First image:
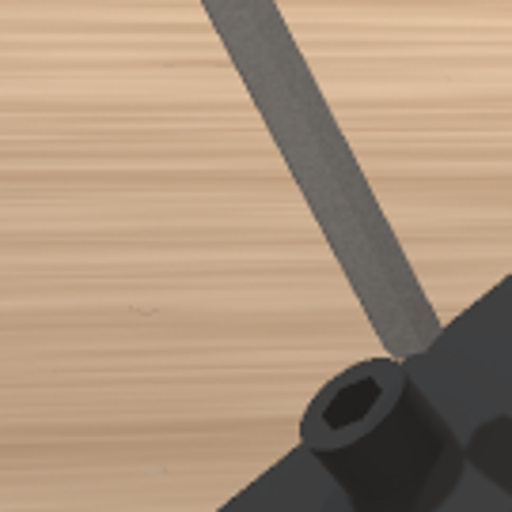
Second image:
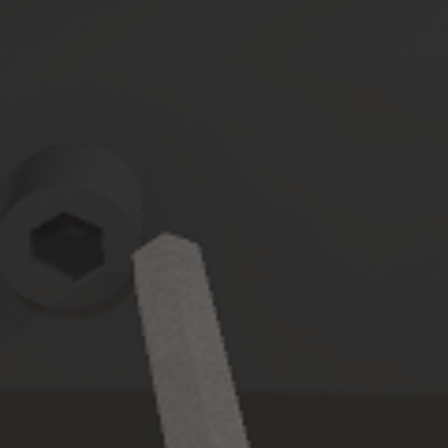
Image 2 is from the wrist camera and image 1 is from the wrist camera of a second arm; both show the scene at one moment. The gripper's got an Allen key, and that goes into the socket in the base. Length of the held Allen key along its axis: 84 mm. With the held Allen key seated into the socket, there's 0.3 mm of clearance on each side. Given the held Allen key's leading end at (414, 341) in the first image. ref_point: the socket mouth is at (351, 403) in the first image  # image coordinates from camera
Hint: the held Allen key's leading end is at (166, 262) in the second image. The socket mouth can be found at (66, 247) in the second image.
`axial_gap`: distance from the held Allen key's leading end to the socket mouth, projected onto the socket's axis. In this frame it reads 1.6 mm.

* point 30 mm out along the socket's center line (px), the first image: (178, 196)
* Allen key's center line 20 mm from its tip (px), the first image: (331, 182)
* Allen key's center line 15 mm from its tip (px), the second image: (187, 357)
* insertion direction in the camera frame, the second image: [-0.10, -0.32, 0.94]
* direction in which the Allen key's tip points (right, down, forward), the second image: [-0.27, -0.31, 0.91]
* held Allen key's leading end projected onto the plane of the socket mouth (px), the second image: (167, 252)
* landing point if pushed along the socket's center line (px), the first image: (423, 352)

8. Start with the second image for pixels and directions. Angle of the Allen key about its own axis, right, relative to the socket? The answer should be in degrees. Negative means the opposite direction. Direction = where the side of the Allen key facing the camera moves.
0

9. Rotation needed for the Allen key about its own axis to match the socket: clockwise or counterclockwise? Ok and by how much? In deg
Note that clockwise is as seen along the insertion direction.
0 degrees

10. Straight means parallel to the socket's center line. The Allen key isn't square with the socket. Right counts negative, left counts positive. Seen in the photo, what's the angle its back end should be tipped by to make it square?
10°

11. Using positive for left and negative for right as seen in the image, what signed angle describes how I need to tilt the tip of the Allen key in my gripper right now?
-10°

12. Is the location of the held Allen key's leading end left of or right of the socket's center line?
right

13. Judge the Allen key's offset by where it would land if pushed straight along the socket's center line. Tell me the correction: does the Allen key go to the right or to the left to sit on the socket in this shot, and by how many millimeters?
To the left, 8.8 millimeters

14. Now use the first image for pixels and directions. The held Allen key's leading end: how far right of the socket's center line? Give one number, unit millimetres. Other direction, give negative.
8.7

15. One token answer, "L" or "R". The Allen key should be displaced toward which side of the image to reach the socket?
L
